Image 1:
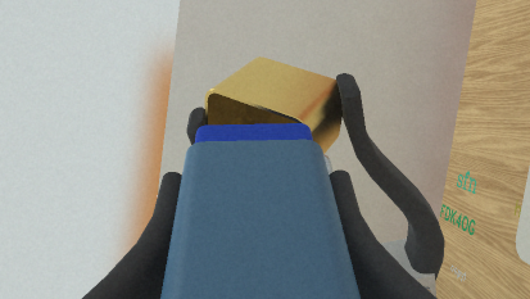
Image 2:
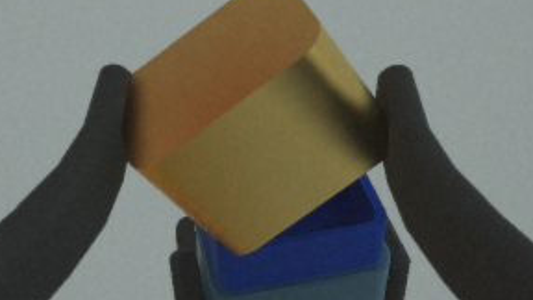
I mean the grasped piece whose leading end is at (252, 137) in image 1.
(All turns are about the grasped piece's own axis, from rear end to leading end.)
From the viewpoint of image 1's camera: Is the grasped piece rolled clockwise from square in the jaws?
yes
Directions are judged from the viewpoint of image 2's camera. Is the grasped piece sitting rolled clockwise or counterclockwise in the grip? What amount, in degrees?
20° counterclockwise
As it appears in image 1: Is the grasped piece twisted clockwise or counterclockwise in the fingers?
clockwise
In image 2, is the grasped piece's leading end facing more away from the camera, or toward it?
away
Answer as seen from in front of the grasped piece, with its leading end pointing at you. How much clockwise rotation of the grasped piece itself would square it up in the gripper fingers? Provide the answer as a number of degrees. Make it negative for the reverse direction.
-20
